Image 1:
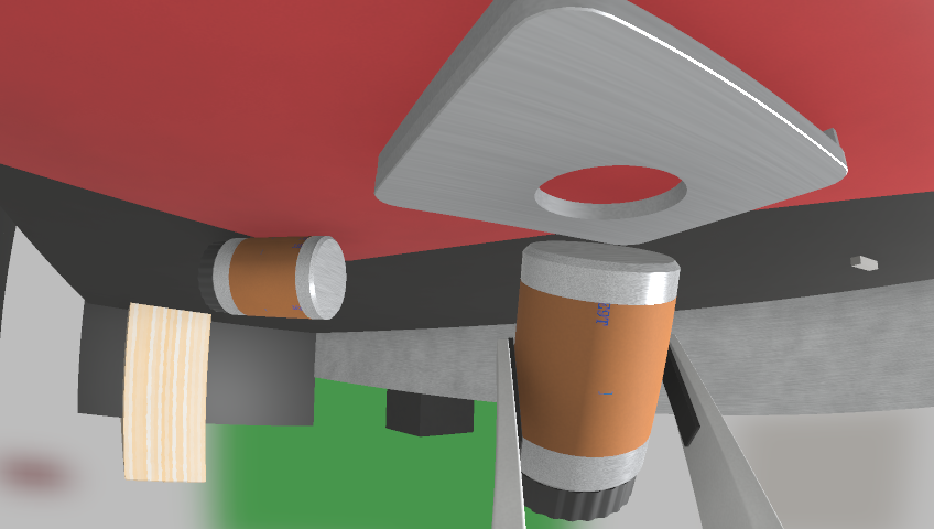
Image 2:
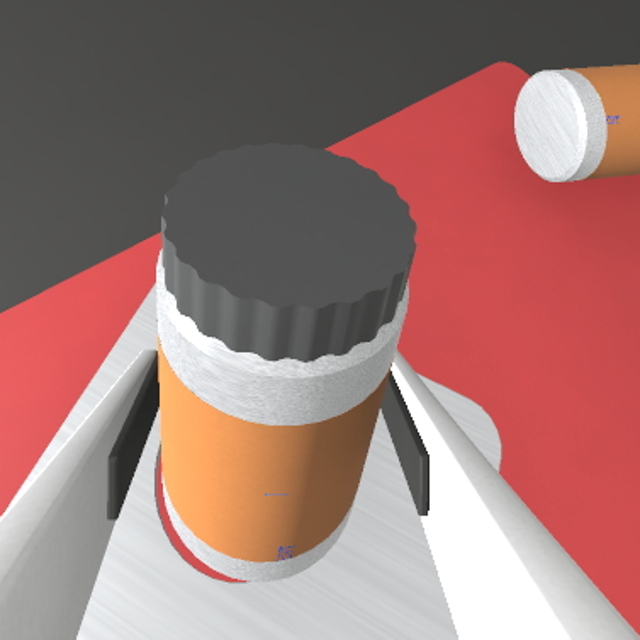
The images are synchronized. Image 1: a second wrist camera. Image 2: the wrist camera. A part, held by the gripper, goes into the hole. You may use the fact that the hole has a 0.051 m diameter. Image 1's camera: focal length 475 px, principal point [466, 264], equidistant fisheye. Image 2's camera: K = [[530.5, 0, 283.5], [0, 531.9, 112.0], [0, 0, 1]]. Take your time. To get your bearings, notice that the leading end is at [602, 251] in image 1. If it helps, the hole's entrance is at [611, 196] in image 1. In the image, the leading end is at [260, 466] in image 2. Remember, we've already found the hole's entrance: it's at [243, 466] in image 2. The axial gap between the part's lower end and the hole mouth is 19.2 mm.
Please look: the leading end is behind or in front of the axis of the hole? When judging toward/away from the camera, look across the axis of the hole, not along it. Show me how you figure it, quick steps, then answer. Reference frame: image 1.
Leading end at [602, 251], hole at [611, 196]
Gap along the axis ≈ 19.2 mm
Pushed straight in, it lands at [599, 193]
Its miss has a component of 3.9 px toward the viewer
Scale that way ≈ 1.06 px/mm
Offset = 3.9 / 1.06 = 3.7 mm
So: in front

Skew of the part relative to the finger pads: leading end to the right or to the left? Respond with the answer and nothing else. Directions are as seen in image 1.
right

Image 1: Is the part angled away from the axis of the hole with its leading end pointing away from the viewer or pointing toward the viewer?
toward

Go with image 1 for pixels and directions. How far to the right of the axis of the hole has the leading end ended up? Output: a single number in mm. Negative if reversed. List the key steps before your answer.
Leading end at [602, 251], hole at [611, 196]
Gap along the axis ≈ 19.2 mm
Pushed straight in, it lands at [599, 193]
Its miss has a component of 11.1 px to the left
Scale that way ≈ 3.03 px/mm
Offset = 11.1 / 3.03 = 3.7 mm
So: -3.7

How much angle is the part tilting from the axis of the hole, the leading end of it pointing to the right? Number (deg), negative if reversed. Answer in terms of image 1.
8

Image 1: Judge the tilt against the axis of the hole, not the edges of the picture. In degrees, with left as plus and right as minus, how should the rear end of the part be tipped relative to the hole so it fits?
-8°
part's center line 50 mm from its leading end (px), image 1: [583, 398]
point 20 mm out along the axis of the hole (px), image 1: [614, 255]
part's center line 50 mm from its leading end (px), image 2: [275, 335]
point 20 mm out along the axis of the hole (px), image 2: [242, 455]
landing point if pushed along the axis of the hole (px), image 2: [258, 476]

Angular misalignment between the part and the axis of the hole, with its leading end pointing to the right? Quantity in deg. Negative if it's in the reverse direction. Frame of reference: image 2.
-2

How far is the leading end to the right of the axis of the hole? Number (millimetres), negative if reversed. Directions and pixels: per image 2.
4.6

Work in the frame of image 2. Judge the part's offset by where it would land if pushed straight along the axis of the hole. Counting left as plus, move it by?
4.6 mm

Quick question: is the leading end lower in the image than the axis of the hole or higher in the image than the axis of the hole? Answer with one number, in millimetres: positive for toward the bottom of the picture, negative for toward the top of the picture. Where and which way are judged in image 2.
2.4

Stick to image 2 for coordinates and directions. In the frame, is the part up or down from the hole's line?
It's down from the line in the frame.
